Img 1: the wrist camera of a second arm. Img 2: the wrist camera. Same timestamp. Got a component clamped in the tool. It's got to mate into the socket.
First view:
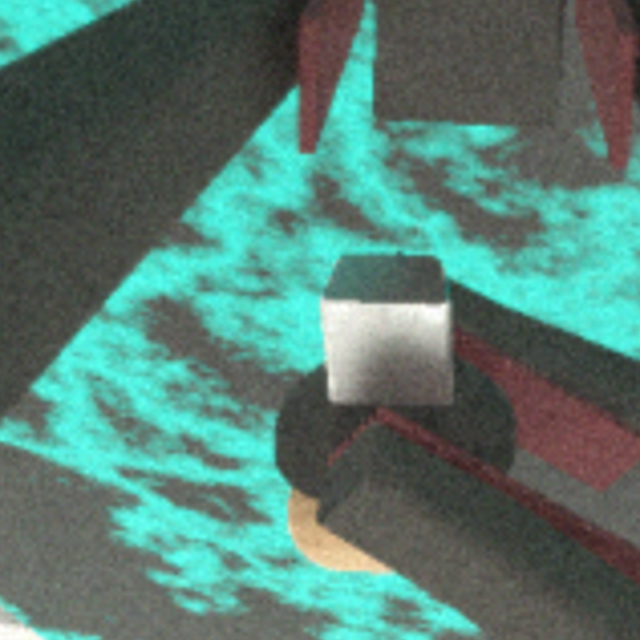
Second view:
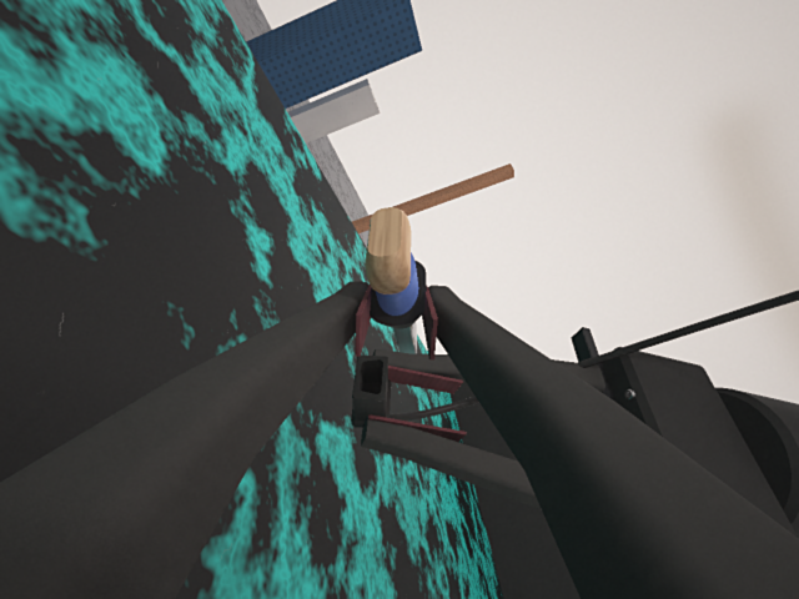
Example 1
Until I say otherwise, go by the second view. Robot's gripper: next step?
Tilt the component's back end 9.8° right, pivoting on its tip. Shift the component 13.8 mm left and 7.1 mm toward the camera. Then guide it straight in.
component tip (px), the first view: (387, 278)
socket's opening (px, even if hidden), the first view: (466, 94)
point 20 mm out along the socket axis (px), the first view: (461, 236)
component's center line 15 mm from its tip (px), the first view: (392, 363)
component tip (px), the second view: (408, 339)
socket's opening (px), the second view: (371, 376)
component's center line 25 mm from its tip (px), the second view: (399, 296)
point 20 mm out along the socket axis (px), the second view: (370, 346)
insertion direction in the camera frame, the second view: [-0.04, 0.67, 0.74]
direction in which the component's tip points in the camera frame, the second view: [0.13, 0.65, 0.75]
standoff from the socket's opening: 15.0 mm
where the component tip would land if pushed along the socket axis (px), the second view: (406, 361)
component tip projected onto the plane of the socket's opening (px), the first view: (388, 164)

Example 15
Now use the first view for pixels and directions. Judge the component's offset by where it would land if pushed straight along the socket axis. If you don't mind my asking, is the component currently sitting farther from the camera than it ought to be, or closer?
closer
